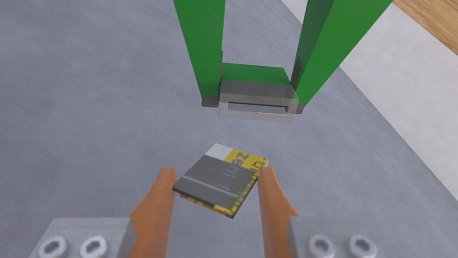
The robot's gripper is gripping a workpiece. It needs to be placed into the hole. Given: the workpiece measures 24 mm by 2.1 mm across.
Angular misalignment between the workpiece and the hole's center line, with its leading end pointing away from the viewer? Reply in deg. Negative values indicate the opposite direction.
8.8

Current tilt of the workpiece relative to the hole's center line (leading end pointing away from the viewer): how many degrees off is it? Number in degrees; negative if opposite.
8.8

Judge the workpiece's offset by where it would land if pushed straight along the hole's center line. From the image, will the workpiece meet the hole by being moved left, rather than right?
No

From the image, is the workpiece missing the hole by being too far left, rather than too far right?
Yes

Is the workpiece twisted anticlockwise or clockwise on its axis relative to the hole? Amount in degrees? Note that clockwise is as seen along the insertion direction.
Anticlockwise, 5.3 degrees

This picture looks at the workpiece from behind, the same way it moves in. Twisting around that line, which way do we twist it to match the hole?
Clockwise.

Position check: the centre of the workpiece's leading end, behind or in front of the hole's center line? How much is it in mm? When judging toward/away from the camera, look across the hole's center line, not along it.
Behind, 10.7 mm

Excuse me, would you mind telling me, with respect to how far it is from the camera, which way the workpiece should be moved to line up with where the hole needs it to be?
Nearer the camera

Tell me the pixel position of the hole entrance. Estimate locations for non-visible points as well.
(257, 108)

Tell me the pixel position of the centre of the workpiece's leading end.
(241, 152)

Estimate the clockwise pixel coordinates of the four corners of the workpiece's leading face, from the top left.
(216, 142), (268, 158), (268, 163), (216, 146)

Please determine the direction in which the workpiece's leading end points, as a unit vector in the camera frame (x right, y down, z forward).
[0.46, -0.45, 0.77]

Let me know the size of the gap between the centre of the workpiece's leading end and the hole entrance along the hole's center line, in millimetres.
15.7 mm

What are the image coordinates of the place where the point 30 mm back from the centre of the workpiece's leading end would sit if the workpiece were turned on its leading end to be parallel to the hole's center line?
(245, 212)

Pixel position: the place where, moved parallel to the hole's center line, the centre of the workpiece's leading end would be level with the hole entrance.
(239, 130)
